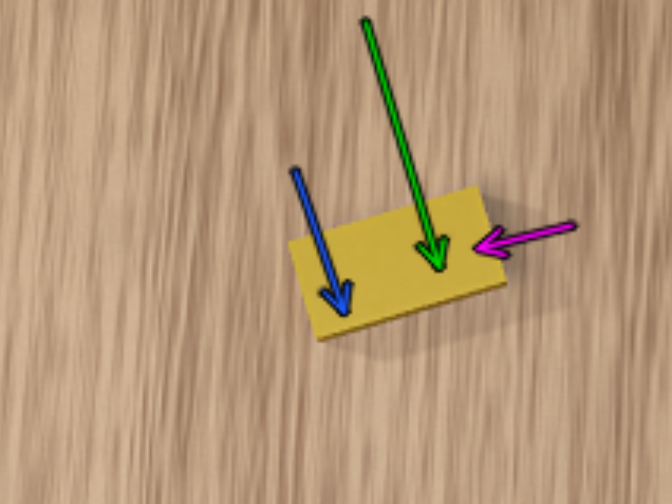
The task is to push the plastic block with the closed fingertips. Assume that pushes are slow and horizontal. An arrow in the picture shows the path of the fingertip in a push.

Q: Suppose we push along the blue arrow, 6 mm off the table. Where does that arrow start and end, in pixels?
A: From (295, 171) to (344, 311)

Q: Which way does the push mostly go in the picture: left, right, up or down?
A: down

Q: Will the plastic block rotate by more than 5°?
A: Yes
